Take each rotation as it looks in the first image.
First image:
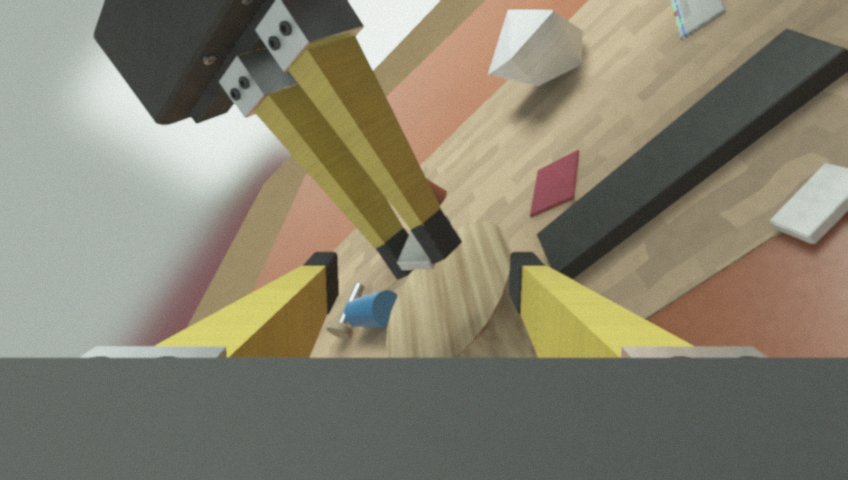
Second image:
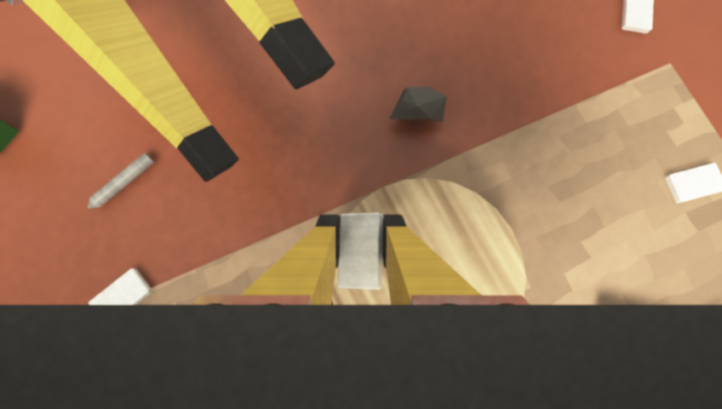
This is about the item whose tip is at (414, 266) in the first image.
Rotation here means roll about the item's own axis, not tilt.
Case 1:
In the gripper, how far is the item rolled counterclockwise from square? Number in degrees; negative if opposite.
-23
